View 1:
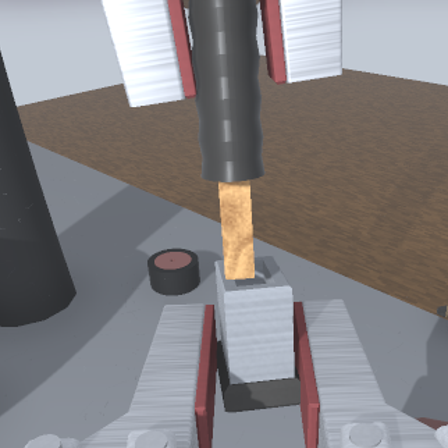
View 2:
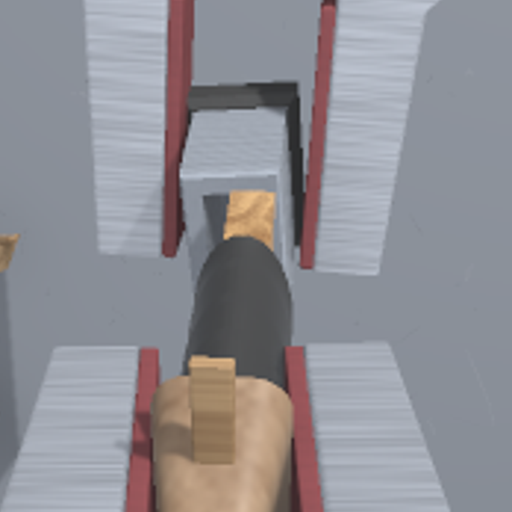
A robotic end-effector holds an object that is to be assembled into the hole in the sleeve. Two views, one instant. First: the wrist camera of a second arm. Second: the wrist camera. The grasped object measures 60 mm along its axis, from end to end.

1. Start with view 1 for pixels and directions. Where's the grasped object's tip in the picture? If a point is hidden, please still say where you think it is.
(239, 269)
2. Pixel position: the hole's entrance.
(250, 272)
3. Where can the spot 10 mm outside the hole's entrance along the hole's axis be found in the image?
(247, 219)
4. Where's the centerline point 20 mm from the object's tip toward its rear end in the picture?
(232, 156)
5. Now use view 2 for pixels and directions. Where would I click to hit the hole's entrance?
(236, 247)
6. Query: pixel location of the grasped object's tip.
(252, 235)
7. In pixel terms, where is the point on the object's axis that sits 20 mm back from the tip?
(241, 335)
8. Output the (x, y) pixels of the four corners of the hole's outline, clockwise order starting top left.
(202, 194), (259, 192), (268, 297), (213, 298)
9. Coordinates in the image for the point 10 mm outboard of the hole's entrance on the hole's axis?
(229, 290)
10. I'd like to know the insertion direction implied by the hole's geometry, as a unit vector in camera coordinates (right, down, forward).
[0.08, -0.61, 0.79]
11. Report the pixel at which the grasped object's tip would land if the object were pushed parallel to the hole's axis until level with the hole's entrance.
(253, 229)
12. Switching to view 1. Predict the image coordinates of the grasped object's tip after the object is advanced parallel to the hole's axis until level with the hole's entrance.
(239, 277)
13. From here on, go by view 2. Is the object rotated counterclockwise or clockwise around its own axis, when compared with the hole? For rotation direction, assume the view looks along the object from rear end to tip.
Clockwise
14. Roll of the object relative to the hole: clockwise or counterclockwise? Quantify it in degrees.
5 degrees clockwise
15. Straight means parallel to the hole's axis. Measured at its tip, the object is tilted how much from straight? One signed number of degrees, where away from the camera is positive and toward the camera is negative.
-2°
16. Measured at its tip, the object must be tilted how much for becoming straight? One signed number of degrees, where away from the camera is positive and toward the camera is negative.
+2°
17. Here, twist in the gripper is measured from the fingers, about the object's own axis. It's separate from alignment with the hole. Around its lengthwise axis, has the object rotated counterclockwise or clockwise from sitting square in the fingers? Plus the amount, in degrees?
0 degrees
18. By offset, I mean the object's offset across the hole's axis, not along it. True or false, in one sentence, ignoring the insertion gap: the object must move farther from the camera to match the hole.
True, it must move farther from the camera.
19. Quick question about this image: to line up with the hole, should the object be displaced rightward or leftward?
It should be displaced leftward.
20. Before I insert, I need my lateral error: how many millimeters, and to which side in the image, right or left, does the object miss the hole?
1.9 mm, right
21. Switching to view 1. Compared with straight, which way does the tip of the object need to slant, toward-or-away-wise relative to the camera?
Away from the camera
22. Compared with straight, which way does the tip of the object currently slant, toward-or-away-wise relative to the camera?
Toward the camera
